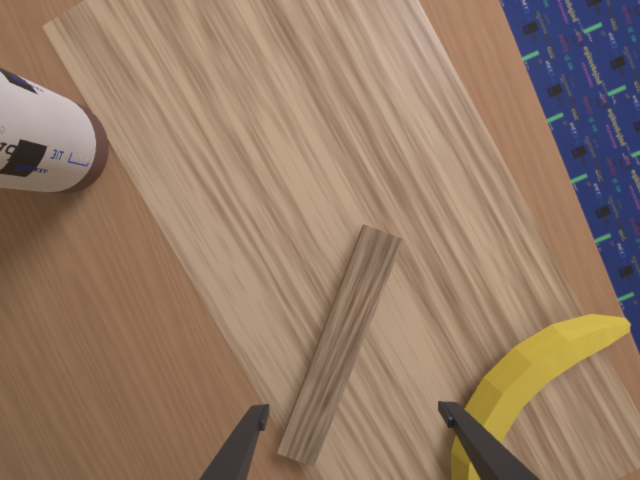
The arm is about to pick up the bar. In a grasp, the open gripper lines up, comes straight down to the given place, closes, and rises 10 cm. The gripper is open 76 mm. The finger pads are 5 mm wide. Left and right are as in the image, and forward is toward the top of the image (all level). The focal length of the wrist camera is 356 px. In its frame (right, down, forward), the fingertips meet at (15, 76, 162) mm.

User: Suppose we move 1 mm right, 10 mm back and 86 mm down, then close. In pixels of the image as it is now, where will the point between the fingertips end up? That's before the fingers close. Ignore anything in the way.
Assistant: (345, 355)

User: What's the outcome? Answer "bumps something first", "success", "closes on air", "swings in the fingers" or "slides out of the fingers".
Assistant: closes on air
